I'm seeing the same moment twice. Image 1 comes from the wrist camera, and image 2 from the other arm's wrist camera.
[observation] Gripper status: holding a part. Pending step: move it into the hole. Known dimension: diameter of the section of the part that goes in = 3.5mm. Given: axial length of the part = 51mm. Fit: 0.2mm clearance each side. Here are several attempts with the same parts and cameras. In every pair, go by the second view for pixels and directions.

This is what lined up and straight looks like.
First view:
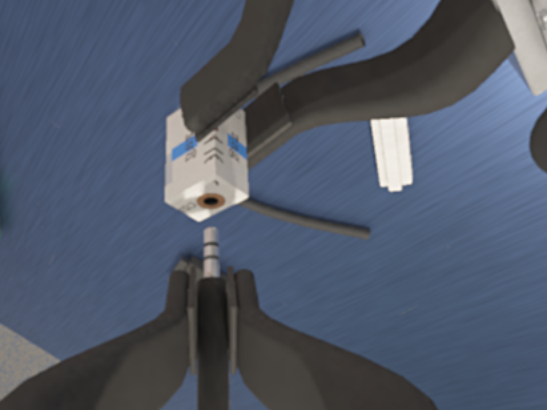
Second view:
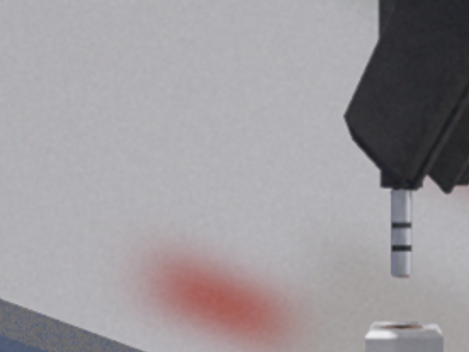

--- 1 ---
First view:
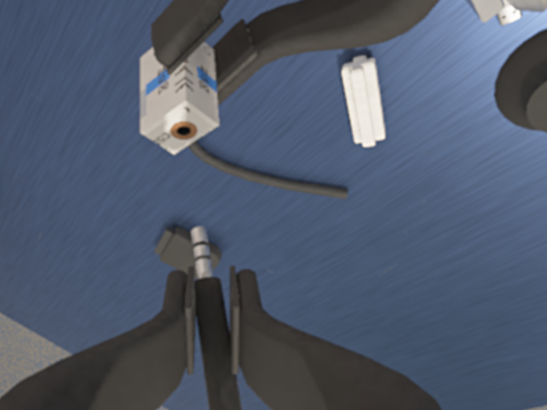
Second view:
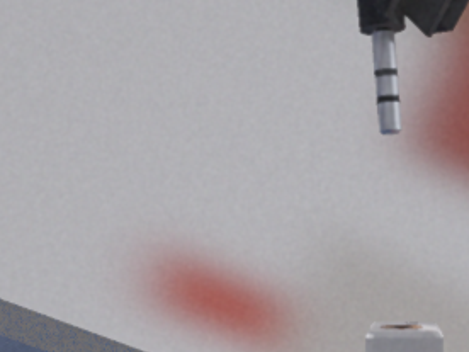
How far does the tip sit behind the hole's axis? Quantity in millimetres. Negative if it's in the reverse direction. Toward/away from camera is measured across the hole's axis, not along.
-2

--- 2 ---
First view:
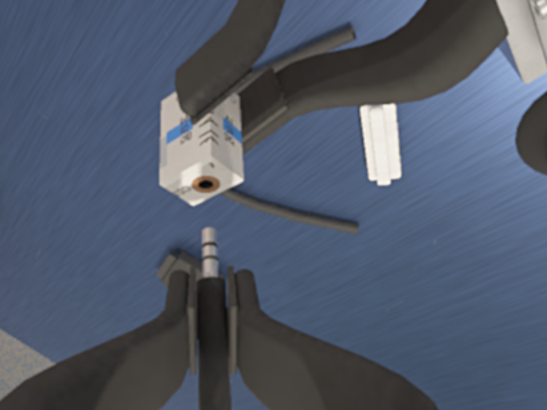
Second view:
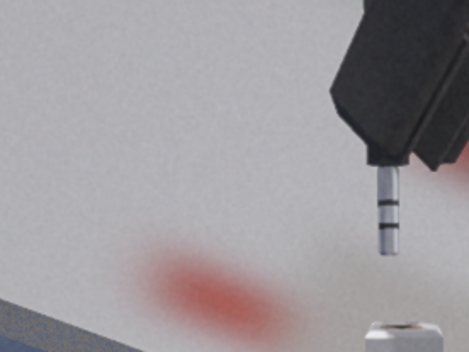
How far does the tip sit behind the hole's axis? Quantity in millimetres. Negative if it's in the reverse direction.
1
